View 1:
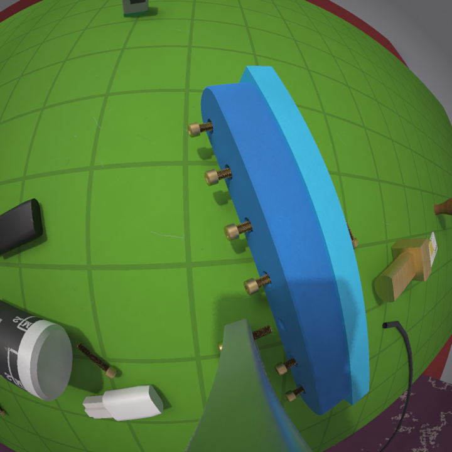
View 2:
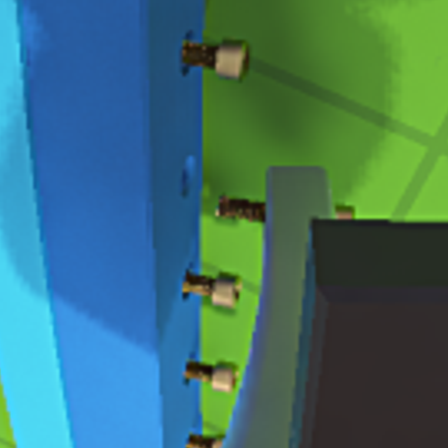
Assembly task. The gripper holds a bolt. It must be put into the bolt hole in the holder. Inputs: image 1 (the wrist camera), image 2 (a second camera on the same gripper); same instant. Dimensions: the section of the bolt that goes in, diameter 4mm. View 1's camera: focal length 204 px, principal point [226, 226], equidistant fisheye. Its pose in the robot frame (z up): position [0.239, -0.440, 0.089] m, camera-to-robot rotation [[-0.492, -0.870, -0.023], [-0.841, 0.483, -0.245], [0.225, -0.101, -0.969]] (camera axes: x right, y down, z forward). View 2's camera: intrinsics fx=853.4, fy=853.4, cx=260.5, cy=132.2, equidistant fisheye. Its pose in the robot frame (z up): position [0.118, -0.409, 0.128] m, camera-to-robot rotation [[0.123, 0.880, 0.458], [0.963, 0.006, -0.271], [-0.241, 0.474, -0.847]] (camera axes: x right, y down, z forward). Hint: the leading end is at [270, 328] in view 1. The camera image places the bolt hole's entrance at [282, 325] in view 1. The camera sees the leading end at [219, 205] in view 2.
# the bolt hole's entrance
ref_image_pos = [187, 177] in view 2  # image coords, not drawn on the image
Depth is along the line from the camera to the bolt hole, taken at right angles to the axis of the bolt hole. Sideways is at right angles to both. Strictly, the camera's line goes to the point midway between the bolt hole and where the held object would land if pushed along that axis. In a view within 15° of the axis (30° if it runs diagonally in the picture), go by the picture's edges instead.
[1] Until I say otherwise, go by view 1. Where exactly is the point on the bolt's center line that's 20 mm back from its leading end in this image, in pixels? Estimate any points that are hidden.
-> [224, 347]

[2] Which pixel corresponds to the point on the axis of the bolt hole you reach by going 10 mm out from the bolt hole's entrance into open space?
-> [262, 335]

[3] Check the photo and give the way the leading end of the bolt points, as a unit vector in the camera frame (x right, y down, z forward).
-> [0.93, -0.32, 0.18]

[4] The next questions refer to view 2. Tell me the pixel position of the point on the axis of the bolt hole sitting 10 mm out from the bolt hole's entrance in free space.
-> [245, 187]

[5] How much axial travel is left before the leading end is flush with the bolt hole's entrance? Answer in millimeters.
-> 6.4 mm

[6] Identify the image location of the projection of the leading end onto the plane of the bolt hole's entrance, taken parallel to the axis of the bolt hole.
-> [183, 199]

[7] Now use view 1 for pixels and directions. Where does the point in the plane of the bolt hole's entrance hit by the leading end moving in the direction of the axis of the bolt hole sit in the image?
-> [283, 321]

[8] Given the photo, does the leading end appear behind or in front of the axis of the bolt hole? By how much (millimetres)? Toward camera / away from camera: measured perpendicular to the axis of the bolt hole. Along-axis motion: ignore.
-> in front, 3.6 mm

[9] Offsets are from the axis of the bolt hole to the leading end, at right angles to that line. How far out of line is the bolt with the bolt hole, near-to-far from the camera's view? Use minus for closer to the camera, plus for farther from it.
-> -3.6 mm

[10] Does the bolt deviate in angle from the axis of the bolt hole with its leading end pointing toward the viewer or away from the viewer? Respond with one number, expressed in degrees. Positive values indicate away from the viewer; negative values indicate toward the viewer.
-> -3

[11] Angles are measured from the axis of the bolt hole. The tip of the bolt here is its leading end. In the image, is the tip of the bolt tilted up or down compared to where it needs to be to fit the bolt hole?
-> down
